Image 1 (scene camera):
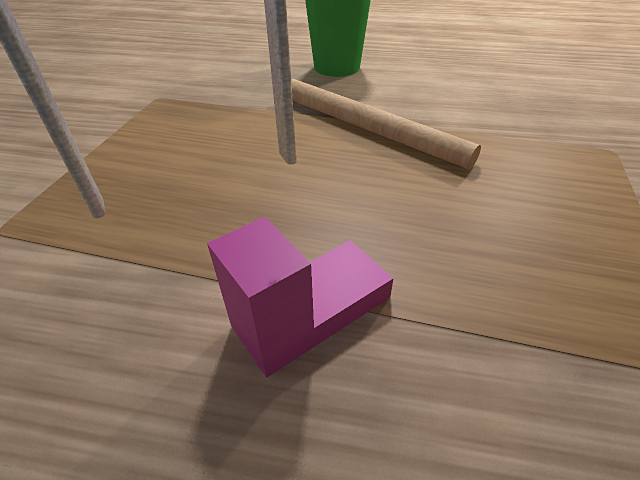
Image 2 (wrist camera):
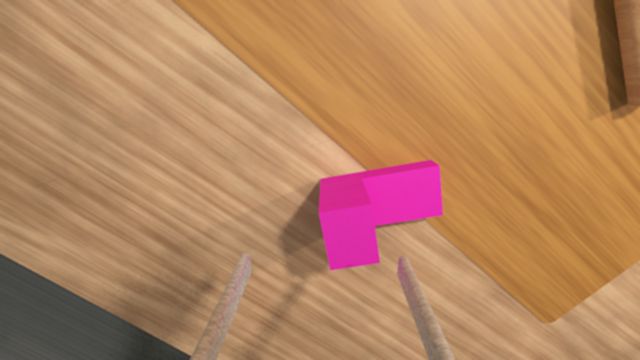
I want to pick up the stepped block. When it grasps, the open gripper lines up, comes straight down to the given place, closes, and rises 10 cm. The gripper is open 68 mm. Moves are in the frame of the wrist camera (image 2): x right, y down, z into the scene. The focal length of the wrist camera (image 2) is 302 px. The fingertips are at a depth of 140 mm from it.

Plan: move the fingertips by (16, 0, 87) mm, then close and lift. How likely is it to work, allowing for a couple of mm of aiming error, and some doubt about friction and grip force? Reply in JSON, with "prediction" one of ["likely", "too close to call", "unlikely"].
{"prediction": "too close to call"}

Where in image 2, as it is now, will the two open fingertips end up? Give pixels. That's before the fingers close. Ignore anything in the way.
(298, 231) and (389, 232)

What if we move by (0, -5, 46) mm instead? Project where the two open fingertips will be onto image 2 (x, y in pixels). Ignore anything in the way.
(267, 235) and (378, 236)

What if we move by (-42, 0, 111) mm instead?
(230, 227) and (312, 228)

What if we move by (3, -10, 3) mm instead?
(258, 241) and (402, 243)

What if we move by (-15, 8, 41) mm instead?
(241, 257) and (354, 259)

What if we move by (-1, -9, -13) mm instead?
(240, 251) and (402, 253)

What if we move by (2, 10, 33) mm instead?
(267, 264) and (386, 266)

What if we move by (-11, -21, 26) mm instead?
(240, 213) and (364, 215)
